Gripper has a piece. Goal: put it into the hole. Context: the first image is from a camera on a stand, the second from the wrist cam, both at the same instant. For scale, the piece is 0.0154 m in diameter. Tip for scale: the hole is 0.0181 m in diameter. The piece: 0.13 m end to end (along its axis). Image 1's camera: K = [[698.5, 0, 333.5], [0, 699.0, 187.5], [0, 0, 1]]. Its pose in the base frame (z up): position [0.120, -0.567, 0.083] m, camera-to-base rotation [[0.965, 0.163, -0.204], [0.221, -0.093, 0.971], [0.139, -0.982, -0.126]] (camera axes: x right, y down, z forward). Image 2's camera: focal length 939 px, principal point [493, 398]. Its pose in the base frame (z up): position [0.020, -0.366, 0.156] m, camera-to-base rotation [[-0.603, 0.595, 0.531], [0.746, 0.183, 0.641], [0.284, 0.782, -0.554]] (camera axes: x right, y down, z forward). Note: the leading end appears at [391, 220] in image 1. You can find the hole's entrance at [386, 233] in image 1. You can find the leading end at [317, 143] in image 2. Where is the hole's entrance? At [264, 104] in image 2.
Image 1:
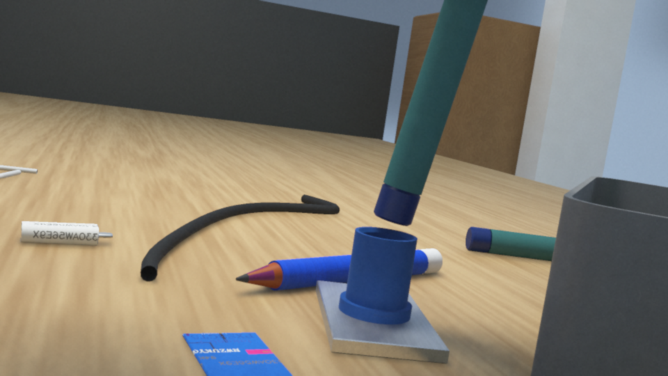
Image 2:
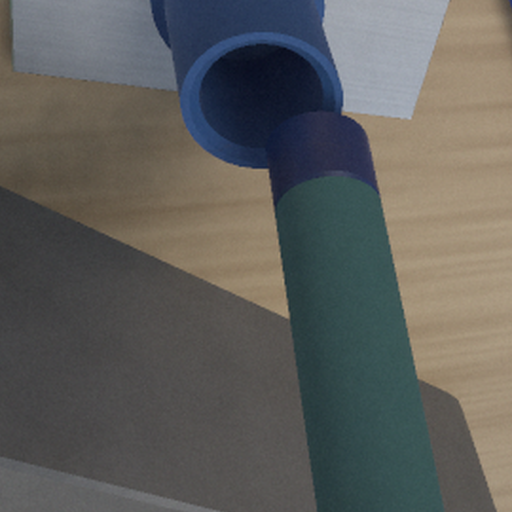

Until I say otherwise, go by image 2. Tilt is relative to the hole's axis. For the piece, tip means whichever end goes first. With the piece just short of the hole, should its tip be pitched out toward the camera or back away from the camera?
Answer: Back away from the camera
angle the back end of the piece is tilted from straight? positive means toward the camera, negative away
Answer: -9.0°
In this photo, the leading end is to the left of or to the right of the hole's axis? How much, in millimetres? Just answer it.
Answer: right, 6.1 mm
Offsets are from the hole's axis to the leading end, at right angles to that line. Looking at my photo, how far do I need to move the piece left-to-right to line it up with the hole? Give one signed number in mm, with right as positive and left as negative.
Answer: -6.1 mm
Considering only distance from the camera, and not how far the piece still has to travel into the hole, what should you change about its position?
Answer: Move it closer to the camera
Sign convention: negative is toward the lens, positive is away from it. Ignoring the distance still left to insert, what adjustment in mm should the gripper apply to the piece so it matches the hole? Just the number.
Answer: -5.7
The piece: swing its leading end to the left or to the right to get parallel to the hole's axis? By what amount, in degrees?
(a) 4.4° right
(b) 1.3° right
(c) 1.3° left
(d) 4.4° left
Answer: d
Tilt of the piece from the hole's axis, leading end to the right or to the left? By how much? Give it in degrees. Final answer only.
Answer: right, 4.4°
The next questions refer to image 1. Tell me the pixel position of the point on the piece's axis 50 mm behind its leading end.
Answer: [433, 95]
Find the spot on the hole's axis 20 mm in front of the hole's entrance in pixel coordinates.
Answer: [394, 181]
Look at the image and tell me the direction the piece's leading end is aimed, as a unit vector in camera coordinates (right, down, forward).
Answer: [-0.31, 0.94, 0.11]
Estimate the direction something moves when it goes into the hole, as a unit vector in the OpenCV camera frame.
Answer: [-0.14, 0.98, 0.13]
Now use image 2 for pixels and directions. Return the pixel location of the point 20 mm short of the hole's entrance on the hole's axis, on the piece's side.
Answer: [285, 194]
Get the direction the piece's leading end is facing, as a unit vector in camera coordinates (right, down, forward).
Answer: [-0.21, -0.88, 0.43]
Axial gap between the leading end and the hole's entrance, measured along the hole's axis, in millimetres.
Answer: 4.1 mm
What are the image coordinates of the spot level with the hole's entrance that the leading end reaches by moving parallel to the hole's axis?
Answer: [312, 126]
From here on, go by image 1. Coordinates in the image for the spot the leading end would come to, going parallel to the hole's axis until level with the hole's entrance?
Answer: [390, 230]
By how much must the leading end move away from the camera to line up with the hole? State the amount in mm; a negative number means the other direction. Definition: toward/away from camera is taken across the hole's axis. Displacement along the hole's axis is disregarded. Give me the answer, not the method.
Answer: -8.3
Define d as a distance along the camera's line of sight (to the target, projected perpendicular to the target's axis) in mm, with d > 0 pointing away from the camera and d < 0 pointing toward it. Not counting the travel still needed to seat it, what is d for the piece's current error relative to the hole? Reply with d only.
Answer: 8.3
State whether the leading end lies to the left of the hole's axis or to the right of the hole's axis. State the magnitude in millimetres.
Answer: right, 1.2 mm
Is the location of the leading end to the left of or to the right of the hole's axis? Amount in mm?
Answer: right, 1.2 mm
